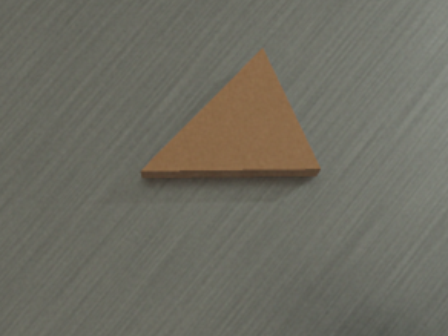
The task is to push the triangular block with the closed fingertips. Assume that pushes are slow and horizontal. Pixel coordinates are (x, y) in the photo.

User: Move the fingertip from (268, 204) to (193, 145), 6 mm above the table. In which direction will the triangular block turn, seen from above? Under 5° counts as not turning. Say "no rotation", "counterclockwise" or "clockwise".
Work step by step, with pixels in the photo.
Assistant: In the photo, it goes mostly left.
The center of mass is at (240, 132).
The push's line passes below the center of mass.
Pushing left, below the center of mass, turns it clockwise.
Answer: clockwise
